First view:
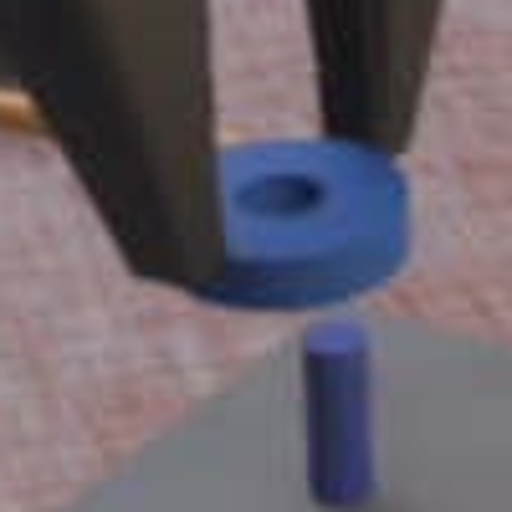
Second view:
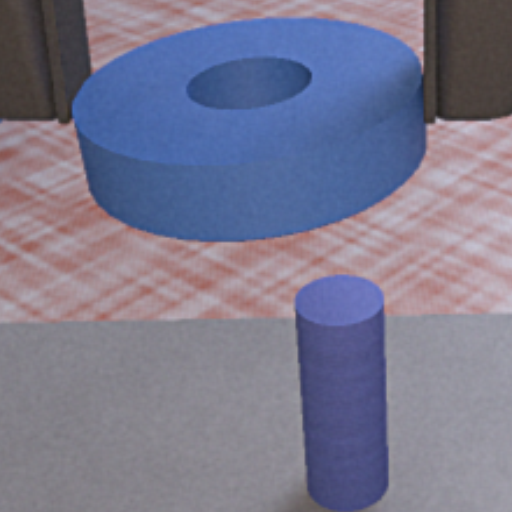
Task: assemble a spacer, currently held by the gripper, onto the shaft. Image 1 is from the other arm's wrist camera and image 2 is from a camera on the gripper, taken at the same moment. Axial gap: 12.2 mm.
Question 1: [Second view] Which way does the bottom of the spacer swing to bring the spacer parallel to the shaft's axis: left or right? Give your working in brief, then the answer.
Bottom at (259, 154)
10 mm back along its center line: (242, 34)
If it were straight, that would be at (250, 33)
The difference has a component of 7.8 px left
At about 13.82 px/mm, that's 7.8 / 13.82 = 0.6 mm
Its rear end leans asin(0.6 / 10) = 3° that way, so its bottom points right
Answer: left
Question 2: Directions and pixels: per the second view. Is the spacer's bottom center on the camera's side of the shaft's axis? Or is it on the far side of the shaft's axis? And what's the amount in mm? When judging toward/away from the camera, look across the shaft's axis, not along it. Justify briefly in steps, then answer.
The second view: bottom at (259, 154), shaft at (339, 299)
The first view: bottom at (284, 249), shaft at (335, 337)
Let g be the gap along the axis, d the offset away from the second view's camera, and s the offset to the right in the second view
s ≈ -5.5 mm
In the second view it looks 11.4 mm out along the axis: 0.83 g + 0.56 d + 0.02 s = 11.4
In the first view it looks -4.8 mm across the axis (right is positive): -0.88 d + 0.47 s = -4.8
Solving: g = 12.2 mm, d = 2.5 mm
Answer: far side, 2.5 mm
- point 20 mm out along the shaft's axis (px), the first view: (328, 161)
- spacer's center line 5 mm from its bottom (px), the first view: (280, 205)
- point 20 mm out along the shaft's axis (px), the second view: (328, 71)
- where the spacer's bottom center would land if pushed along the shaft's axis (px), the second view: (270, 287)
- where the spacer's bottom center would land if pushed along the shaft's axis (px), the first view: (289, 355)
